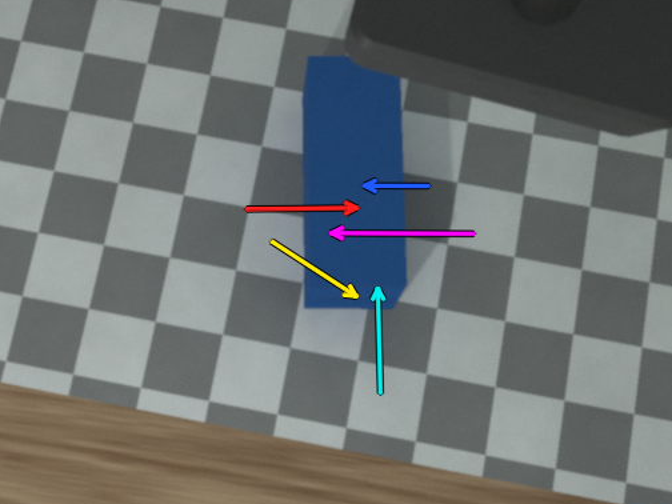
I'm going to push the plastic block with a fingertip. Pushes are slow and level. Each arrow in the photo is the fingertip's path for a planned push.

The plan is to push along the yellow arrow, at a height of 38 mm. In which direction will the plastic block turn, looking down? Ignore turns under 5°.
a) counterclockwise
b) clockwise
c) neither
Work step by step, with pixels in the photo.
The push goes from (272, 241) to (356, 296).
In the photo, it goes mostly right.
The center of mass is at (351, 184). Projected to the push's height, it's at (354, 171).
The push's line passes below the center of mass.
Pushing right, below the center of mass, turns it counterclockwise.
Answer: a
